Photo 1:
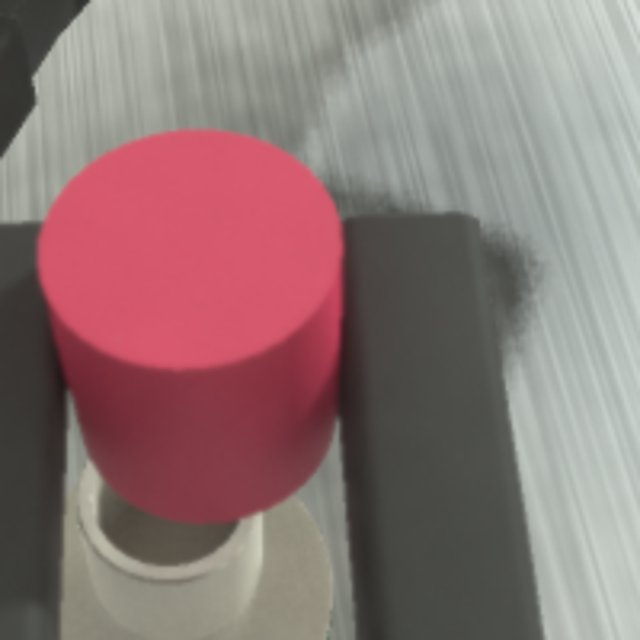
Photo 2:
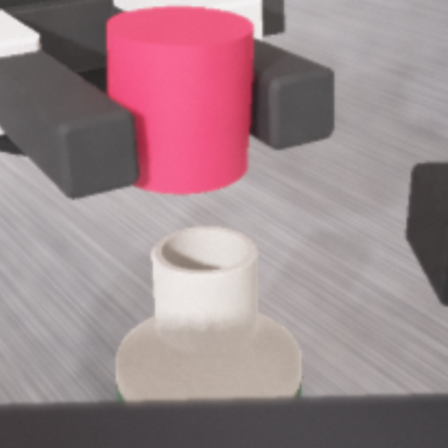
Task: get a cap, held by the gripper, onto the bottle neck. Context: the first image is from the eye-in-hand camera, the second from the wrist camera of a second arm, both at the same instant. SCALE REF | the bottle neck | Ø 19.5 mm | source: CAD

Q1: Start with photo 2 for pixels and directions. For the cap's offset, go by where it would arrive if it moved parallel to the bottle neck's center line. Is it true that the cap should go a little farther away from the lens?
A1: Yes
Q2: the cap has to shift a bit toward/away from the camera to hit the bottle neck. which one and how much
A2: away, 2 mm
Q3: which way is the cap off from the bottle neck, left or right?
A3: left
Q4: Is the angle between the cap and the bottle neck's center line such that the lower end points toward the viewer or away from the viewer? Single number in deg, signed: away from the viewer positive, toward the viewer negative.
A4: +1
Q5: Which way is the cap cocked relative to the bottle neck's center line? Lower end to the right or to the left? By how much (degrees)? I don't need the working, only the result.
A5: 3° left
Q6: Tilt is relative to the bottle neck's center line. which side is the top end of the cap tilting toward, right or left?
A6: right
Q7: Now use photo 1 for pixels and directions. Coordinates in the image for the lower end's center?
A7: (207, 409)
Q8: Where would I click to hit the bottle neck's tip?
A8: (168, 494)
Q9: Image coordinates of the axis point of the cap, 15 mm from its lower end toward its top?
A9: (197, 315)
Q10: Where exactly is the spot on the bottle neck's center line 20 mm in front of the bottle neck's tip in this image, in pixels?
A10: (158, 398)
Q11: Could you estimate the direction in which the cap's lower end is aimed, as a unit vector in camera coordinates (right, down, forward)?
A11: [0.09, 0.59, 0.80]
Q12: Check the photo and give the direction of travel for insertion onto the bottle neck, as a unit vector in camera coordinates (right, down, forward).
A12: [0.05, 0.56, 0.83]
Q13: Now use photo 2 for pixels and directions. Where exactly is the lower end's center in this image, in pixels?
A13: (179, 165)
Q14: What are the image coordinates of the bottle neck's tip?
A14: (204, 249)
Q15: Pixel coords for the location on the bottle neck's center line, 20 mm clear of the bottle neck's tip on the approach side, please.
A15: (201, 148)
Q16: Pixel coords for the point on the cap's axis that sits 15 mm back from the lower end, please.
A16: (180, 83)
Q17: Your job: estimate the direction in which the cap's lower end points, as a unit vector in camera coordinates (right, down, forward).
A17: [-0.01, 0.89, 0.45]
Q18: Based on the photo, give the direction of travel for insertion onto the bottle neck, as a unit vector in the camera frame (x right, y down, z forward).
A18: [0.04, 0.90, 0.43]
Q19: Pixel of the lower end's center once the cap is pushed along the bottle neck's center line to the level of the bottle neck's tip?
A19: (182, 255)
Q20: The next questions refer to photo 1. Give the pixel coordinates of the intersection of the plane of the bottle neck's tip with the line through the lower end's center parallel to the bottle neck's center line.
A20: (211, 493)
